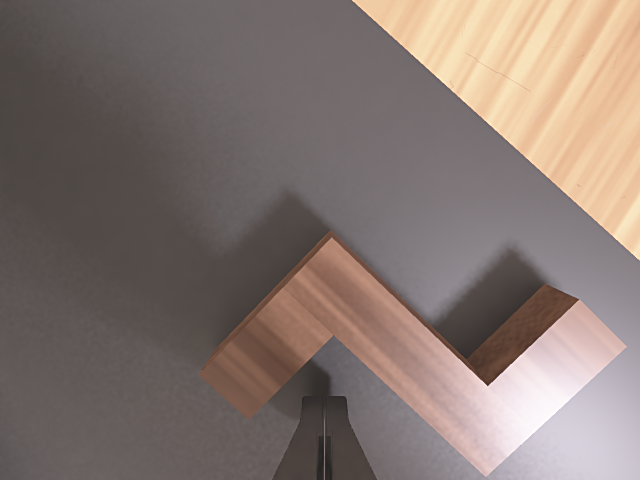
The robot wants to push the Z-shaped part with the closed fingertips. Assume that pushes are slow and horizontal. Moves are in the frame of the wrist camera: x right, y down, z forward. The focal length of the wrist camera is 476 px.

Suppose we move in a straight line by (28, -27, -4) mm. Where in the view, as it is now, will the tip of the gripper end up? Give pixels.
(412, 338)

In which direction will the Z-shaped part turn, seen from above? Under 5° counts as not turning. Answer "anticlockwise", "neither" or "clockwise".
neither

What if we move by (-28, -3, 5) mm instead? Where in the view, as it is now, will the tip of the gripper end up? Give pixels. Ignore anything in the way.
(241, 403)
